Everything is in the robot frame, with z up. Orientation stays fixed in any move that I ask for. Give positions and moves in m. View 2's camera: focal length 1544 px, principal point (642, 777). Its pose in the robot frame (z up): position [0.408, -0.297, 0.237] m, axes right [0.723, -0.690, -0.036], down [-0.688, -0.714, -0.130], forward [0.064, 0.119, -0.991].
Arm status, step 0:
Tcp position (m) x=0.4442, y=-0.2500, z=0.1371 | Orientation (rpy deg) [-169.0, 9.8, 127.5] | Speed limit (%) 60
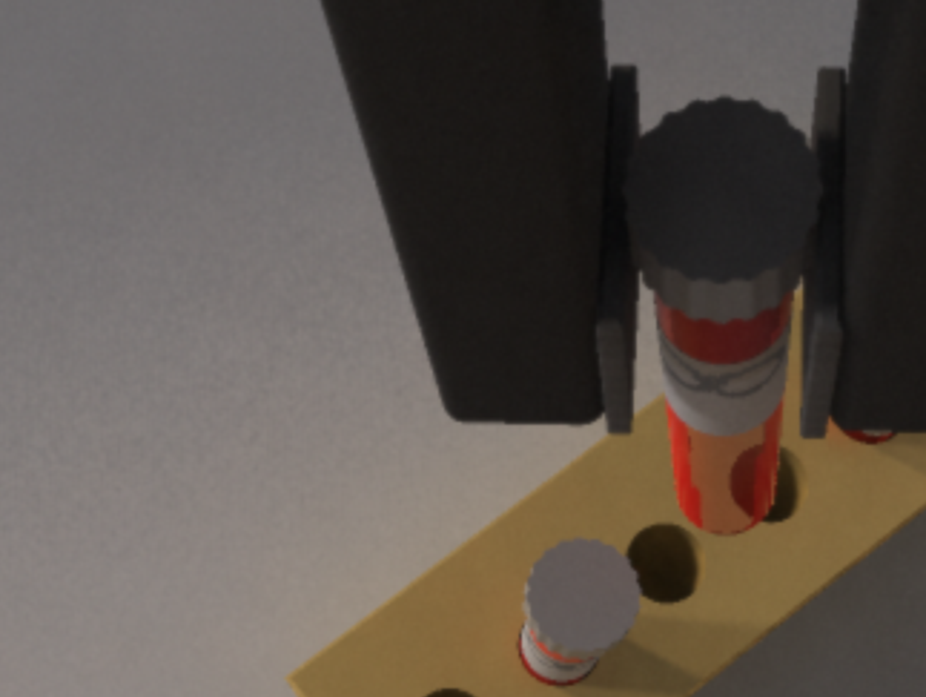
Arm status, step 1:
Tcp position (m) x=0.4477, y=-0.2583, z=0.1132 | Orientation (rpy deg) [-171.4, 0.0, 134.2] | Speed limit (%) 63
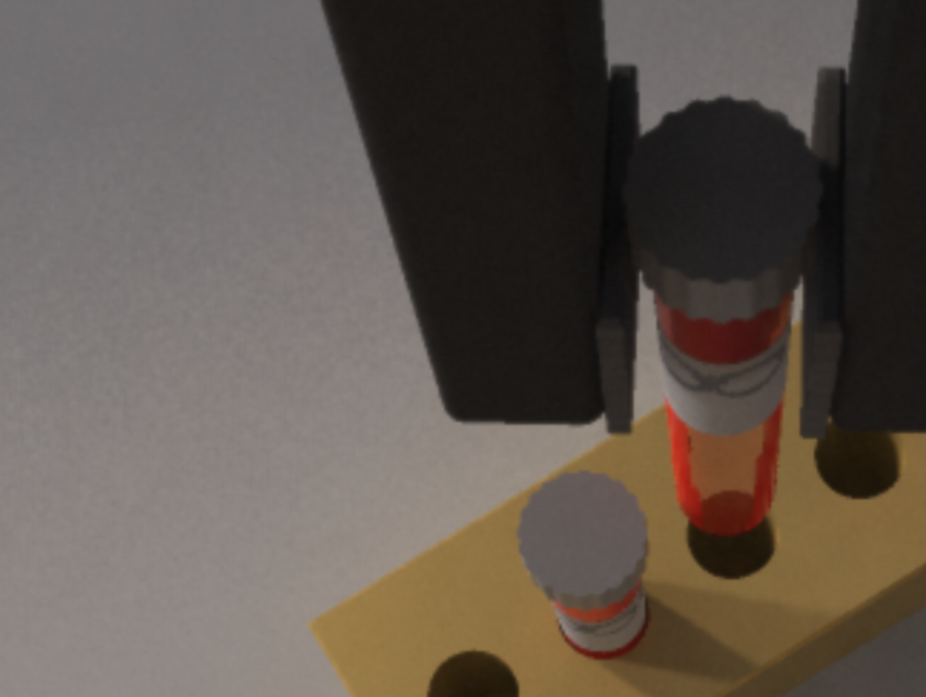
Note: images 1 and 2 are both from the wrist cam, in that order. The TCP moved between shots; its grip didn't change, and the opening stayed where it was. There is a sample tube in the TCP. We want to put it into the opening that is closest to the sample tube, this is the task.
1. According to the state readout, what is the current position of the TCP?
x=0.4477, y=-0.2583, z=0.1132

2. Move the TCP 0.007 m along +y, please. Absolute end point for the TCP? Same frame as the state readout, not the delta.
x=0.4477, y=-0.2513, z=0.1132

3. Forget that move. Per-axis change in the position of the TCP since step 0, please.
x=0.0035, y=-0.0083, z=-0.0239
